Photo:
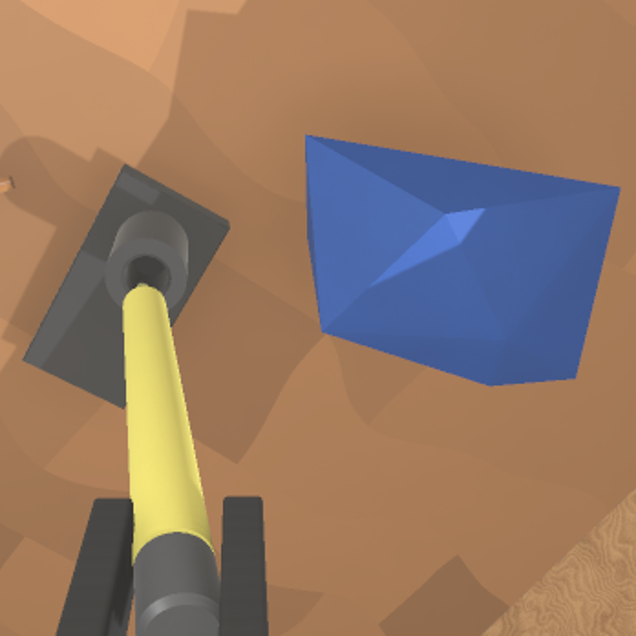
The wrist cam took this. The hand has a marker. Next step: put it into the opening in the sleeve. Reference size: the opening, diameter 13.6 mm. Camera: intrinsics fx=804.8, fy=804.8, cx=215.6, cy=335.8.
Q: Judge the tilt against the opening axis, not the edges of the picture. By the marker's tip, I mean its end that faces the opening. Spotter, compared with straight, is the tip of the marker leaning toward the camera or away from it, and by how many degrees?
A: Away from the camera, 3.0°

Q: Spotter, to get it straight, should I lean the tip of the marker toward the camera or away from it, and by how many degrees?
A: Toward the camera, 3.0°

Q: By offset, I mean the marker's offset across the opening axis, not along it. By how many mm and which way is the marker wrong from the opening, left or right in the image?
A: 1.0 mm left

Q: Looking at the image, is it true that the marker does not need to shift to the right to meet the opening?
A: No

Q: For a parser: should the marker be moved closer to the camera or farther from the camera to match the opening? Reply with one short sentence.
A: It should be moved farther from the camera.

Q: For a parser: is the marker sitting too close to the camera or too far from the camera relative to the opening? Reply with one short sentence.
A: It is too close to the camera.

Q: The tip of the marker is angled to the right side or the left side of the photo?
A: It is angled to the left side.

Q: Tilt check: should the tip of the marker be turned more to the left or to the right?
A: right
